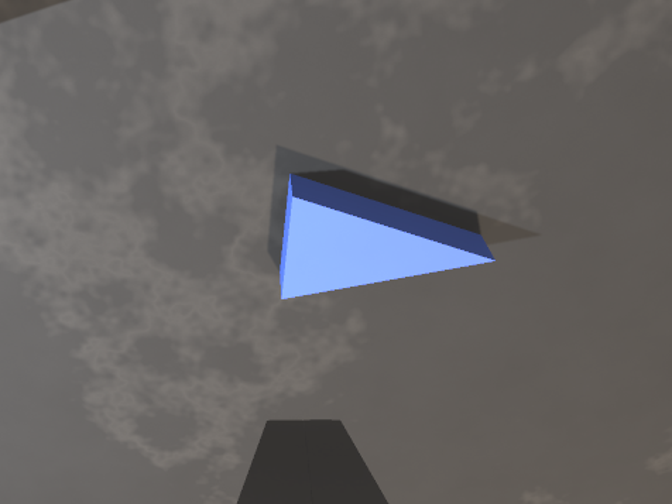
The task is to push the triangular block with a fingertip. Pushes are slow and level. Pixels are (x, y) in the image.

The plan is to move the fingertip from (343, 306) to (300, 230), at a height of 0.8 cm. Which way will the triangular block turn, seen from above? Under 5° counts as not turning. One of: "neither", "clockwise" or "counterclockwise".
clockwise

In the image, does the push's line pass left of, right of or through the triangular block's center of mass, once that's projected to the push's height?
Left of it
